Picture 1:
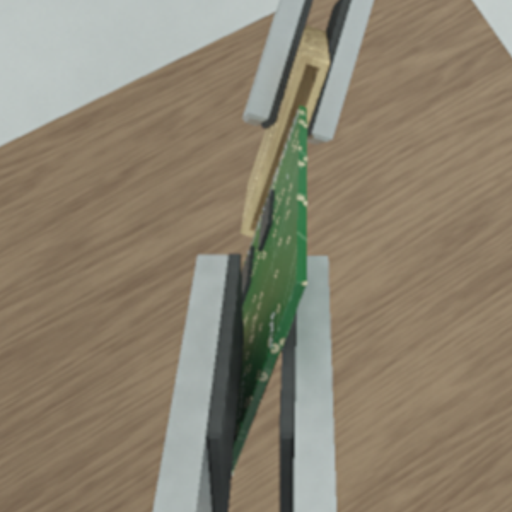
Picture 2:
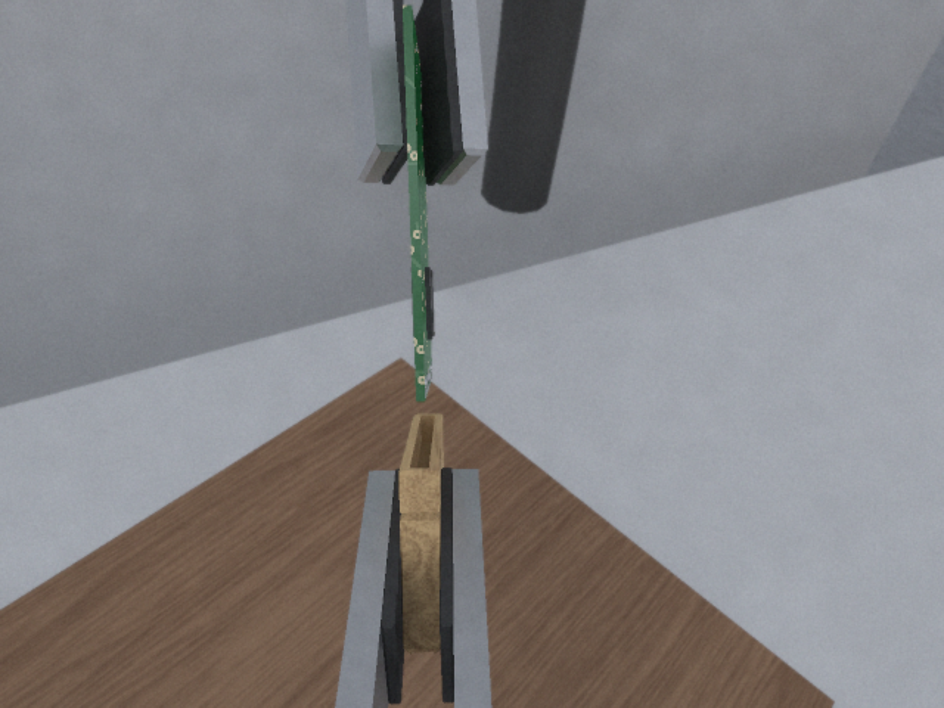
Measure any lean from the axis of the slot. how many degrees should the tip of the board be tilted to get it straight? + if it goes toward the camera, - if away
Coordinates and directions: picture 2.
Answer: -3.1°

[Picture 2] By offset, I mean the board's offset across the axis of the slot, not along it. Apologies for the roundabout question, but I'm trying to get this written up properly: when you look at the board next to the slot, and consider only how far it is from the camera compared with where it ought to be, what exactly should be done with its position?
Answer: Move it closer to the camera

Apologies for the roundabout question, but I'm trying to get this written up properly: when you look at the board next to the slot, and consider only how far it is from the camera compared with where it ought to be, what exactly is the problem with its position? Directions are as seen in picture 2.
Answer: It's too far from the camera
